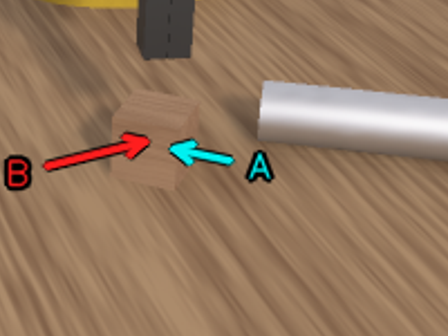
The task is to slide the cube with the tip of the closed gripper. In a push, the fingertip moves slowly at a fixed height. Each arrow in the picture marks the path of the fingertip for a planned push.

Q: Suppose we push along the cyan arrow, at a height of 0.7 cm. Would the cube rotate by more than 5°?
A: Yes
